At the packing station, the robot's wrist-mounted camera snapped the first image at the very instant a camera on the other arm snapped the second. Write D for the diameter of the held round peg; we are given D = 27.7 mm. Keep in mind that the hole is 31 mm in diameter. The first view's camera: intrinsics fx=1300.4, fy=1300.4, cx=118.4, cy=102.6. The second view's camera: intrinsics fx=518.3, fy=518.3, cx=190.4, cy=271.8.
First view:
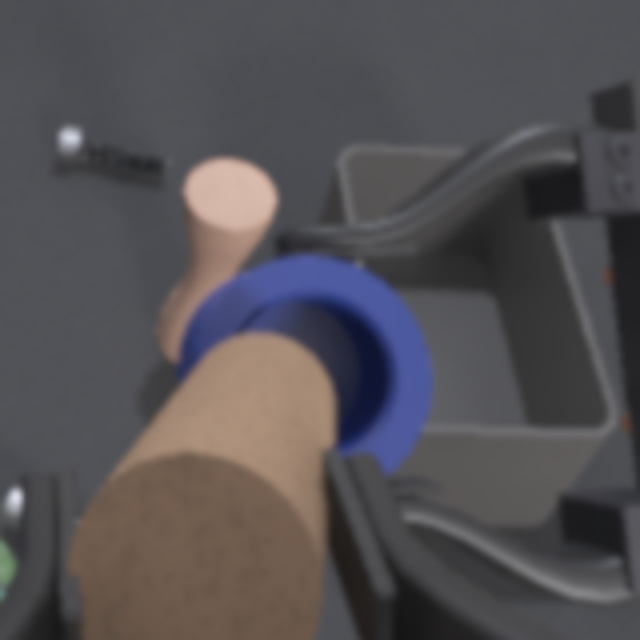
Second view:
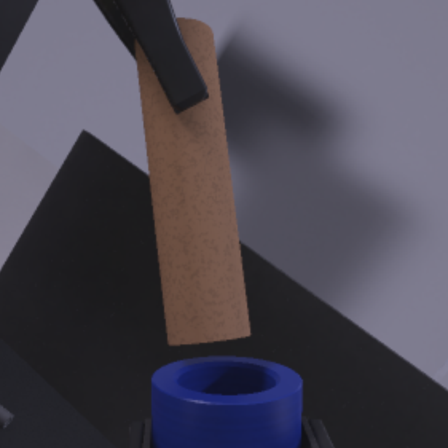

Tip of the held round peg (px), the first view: [260, 407]
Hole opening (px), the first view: [311, 377]
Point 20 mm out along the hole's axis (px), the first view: [328, 381]
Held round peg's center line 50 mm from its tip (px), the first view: [236, 468]
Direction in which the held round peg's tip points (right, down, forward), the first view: [0.18, 0.05, 0.98]
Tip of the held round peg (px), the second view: [209, 339]
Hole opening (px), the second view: [226, 376]
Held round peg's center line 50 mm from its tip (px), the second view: [192, 192]
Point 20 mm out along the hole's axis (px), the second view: [226, 313]
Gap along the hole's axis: 9.1 mm
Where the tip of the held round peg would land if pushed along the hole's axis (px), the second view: [209, 365]
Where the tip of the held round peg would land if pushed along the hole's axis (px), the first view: [254, 404]
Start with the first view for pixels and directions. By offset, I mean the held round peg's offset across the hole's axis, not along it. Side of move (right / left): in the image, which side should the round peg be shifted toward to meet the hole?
Right
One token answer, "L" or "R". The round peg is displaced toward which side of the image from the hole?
L
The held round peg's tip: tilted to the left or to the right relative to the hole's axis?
Right
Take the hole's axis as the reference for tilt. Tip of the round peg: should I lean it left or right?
Left.
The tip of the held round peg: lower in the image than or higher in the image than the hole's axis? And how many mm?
Lower, 5.2 mm
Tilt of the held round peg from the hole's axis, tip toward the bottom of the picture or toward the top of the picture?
Up
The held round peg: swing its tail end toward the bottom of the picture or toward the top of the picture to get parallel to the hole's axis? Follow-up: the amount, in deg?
Up, 7 deg
